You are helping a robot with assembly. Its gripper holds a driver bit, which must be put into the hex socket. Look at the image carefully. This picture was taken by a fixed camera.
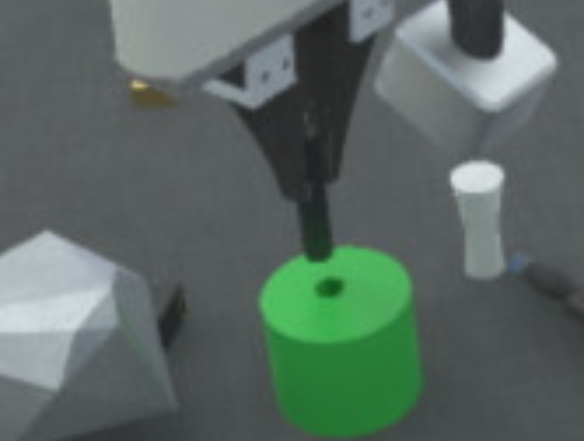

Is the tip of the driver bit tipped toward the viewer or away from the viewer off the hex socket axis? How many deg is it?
0.9 degrees away
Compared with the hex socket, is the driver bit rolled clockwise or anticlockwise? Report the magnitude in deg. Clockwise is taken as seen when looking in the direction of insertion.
Unclear from this view: probably between 6.0 degrees clockwise and 36.0 degrees anticlockwise. A closer look or another angle would help.
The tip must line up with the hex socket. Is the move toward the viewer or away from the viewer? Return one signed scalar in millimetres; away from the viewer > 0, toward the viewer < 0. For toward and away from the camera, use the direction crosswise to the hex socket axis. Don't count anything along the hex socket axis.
-6.7
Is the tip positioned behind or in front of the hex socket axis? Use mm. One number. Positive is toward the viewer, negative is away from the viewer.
-6.7
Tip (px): (318,255)
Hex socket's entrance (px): (330,287)
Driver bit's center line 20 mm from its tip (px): (311,201)
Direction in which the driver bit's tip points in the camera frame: [0.07, 0.85, 0.53]
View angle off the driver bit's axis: 52.3 degrees
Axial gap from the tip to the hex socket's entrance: 7.1 mm
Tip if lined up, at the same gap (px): (327,268)
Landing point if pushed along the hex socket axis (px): (321,274)
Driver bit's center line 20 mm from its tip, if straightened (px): (310,201)
